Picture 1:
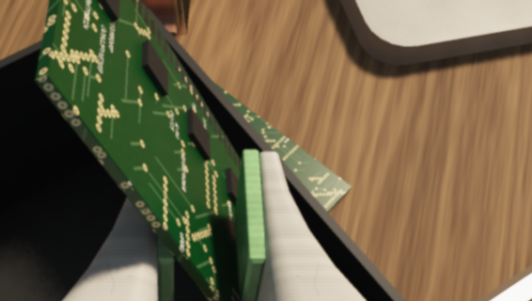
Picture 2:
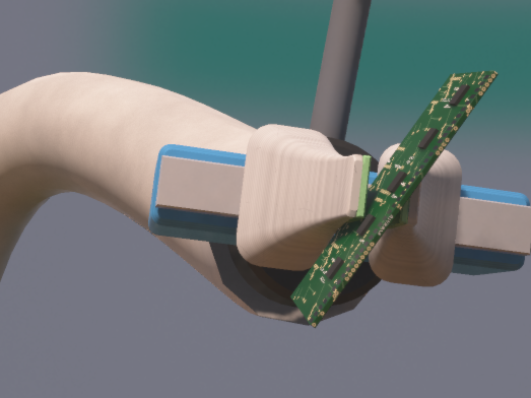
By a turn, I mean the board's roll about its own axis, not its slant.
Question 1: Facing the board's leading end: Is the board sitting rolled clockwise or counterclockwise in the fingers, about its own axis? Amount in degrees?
Clockwise, 28°
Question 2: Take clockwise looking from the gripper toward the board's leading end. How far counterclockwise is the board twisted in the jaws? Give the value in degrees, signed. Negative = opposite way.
28
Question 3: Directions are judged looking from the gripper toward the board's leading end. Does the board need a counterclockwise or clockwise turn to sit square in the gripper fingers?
Clockwise
